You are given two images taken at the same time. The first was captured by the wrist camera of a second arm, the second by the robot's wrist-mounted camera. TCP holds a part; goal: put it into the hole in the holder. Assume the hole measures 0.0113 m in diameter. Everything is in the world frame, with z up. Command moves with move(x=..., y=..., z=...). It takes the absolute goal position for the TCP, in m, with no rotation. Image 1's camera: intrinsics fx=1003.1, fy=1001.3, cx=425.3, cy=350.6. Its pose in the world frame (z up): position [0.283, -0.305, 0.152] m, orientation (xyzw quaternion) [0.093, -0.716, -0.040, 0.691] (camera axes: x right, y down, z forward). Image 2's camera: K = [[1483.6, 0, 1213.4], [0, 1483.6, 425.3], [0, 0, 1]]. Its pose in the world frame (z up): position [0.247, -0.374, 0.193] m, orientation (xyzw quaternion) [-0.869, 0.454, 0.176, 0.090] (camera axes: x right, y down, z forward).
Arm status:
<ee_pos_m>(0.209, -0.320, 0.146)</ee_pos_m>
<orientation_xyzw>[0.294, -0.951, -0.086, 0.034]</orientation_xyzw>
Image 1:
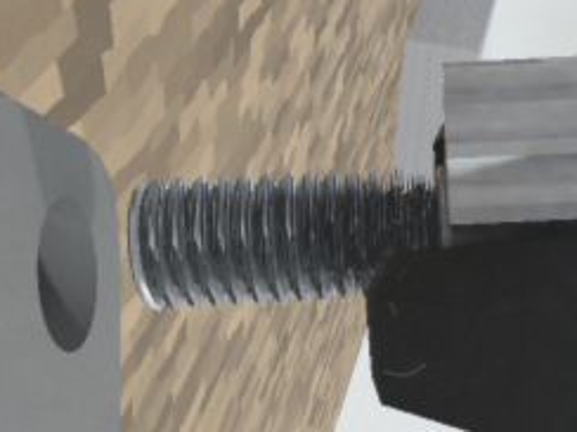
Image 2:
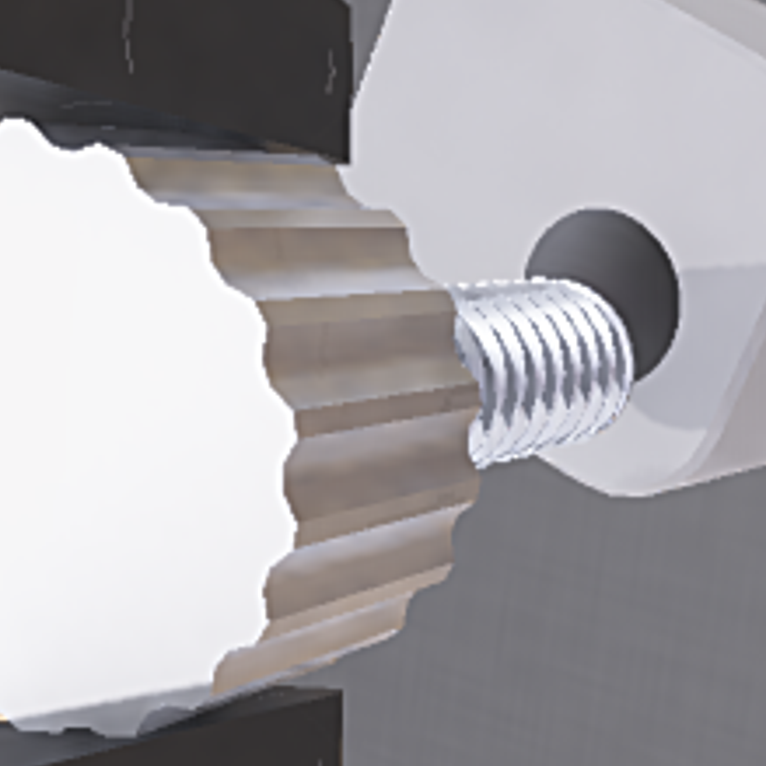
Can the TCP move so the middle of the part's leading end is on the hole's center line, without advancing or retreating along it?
move(x=0.212, y=-0.317, z=0.146)
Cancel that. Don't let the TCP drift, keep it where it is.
move(x=0.209, y=-0.320, z=0.146)
